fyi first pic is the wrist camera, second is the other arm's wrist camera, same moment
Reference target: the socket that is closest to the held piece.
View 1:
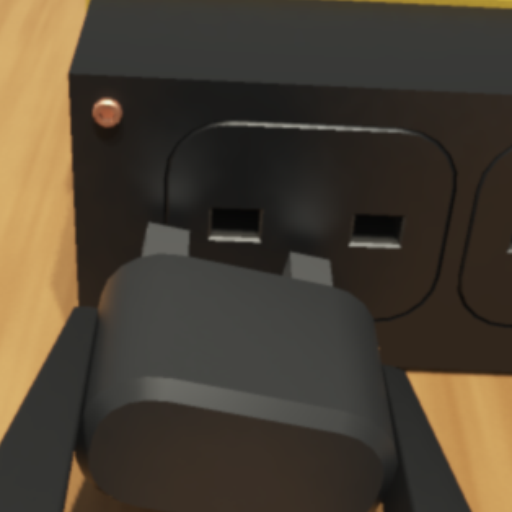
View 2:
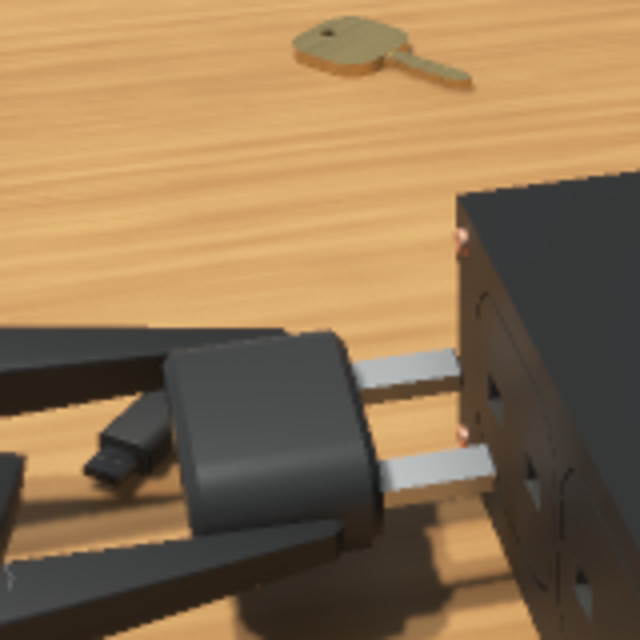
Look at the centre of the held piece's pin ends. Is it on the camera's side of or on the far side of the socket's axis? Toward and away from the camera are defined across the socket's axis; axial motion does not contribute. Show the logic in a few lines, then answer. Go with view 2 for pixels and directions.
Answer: View 2: tip at (475, 416), socket at (513, 439)
View 1: tip at (237, 250), socket at (306, 227)
Let g be the gap along the axis, d the offset away from view 2's camera, and s the offset downward in view 2
s ≈ -4.3 mm
In view 2 it looks 5.4 mm out along the axis: 0.98 g + 0.22 d = 5.4
In view 1 it looks -10.9 mm across the axis (right is positive): -0.89 d + 0.46 s = -10.9
Solving: g = 3.3 mm, d = 10.0 mm
So: far side

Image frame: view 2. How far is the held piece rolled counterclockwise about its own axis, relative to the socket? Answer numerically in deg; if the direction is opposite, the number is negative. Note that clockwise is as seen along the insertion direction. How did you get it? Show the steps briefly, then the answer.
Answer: Across its tip, its midline runs from (454, 355) to (497, 481)
Matched to the socket, that would run from (454, 368) to (498, 469)
So it's rolled about 11° clockwise
So: -11

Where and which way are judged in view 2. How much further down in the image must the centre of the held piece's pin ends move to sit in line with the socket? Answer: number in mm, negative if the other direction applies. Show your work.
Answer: Tip at (475, 416), socket at (513, 439)
Gap along the axis ≈ 3.3 mm
Pushed straight in, it lands at (495, 413)
Its miss has a component of 27.6 px up in the image
Scale that way ≈ 6.36 px/mm
Offset = 27.6 / 6.36 = 4.3 mm
So: 4.3
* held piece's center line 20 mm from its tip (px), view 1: (236, 329)
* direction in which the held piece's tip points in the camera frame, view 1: [0.00, -0.59, 0.81]
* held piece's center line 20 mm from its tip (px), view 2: (352, 435)
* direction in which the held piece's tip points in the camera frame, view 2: [0.97, -0.16, 0.17]
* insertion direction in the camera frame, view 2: [0.97, -0.16, 0.17]
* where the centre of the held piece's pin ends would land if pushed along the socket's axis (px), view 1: (237, 238)
